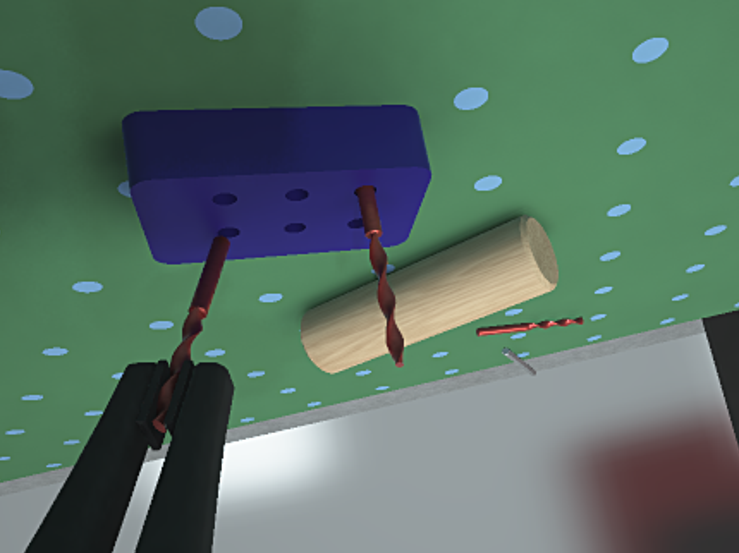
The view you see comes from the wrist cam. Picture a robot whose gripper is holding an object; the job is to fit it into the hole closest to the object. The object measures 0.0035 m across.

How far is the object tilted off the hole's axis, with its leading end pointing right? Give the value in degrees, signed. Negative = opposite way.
17
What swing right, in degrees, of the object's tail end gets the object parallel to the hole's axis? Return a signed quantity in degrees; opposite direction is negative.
17
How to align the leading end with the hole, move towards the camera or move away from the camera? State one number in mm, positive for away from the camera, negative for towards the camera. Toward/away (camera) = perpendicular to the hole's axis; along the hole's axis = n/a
-2.2
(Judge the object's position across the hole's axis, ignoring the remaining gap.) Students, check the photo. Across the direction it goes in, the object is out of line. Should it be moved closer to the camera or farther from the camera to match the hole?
Closer
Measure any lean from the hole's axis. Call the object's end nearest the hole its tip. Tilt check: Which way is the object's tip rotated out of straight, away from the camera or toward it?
The tip is rotated 26° away from the camera.
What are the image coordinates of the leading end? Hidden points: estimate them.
(222, 241)
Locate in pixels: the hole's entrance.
(228, 232)
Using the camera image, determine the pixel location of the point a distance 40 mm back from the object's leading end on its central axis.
(173, 383)
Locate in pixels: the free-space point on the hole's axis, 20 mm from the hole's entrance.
(242, 322)
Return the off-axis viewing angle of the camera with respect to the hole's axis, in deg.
63°
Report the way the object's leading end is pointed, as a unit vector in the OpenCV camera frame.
[0.00, -0.77, 0.64]
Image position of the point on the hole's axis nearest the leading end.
(229, 236)
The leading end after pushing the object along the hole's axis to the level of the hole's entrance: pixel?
(221, 238)
